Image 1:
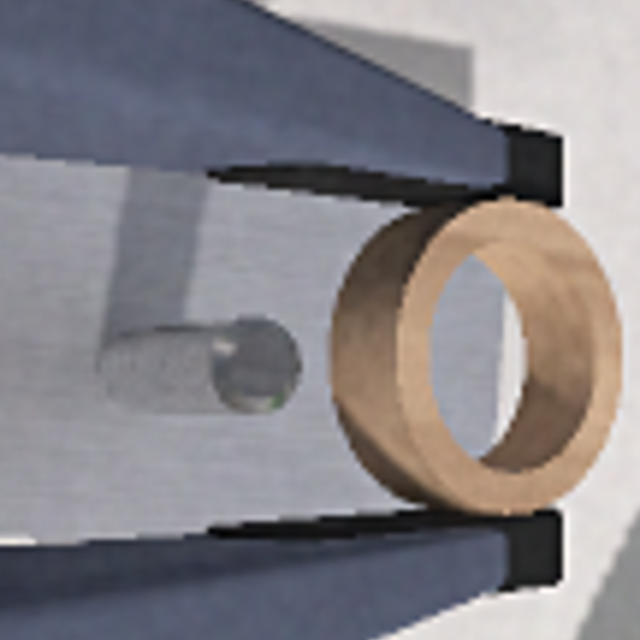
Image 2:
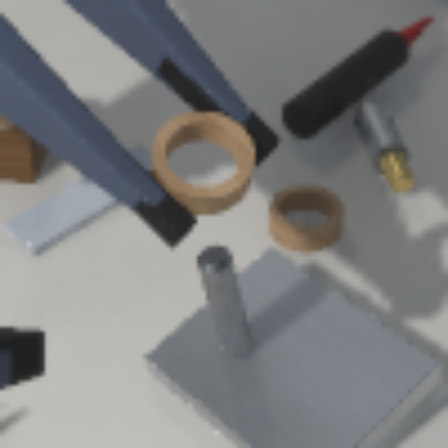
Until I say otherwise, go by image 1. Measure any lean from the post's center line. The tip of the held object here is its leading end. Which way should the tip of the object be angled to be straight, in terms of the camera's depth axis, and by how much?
Away from the camera, 17°

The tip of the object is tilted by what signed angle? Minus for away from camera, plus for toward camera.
+17°

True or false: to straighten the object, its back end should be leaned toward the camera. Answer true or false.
true

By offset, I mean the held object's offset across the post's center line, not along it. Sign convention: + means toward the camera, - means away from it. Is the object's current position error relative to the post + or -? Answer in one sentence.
The error is -.
